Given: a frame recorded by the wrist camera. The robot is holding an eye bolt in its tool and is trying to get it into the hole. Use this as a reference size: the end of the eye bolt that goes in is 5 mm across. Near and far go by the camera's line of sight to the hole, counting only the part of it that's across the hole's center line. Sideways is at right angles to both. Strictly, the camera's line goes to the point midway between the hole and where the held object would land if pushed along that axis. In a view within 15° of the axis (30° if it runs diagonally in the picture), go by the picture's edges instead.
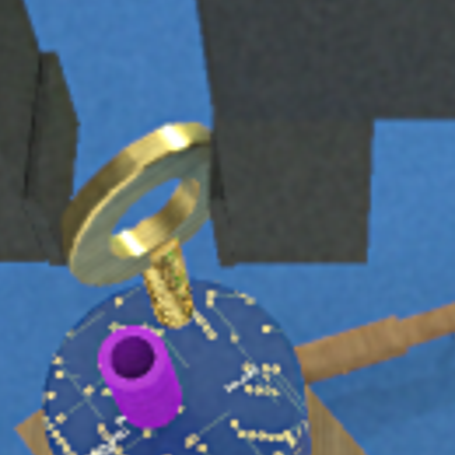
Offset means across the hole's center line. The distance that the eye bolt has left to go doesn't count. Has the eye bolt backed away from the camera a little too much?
Yes

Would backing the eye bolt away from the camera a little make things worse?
Yes

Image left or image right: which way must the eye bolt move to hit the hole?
Image left
